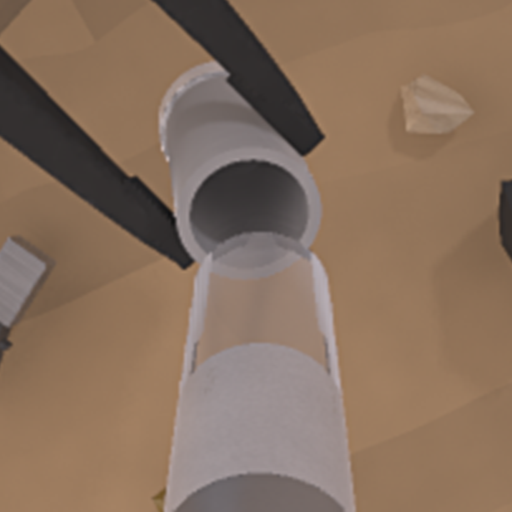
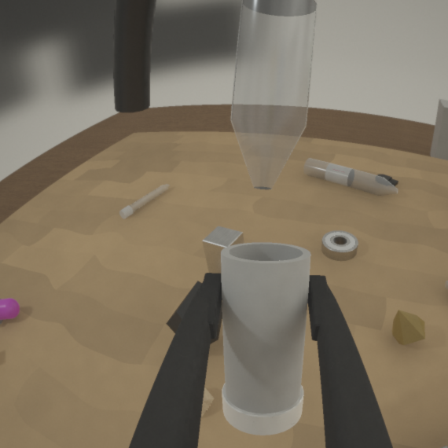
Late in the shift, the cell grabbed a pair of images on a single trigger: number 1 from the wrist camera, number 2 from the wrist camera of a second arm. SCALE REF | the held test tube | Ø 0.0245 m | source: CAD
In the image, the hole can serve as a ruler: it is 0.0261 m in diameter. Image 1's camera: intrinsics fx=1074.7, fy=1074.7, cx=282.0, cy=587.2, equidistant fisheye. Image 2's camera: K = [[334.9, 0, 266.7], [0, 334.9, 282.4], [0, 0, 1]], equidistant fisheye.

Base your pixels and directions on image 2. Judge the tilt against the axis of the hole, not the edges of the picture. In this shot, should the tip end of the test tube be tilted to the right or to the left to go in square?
It should be tilted to the right.
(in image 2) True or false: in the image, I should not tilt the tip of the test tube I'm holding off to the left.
True
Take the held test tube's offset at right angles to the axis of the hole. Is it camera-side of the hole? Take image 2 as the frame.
Yes.
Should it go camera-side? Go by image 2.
No.
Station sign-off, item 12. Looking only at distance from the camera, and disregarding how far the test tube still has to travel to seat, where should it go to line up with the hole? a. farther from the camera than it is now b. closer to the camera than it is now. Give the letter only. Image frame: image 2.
a
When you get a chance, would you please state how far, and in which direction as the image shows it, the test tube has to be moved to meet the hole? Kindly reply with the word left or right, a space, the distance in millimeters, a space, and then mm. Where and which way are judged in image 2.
right 2 mm
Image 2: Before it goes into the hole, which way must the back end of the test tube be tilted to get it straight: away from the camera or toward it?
The back end must be tilted 6° away from the camera.
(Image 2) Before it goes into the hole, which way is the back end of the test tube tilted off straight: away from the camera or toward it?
The back end is tilted 6° toward the camera.
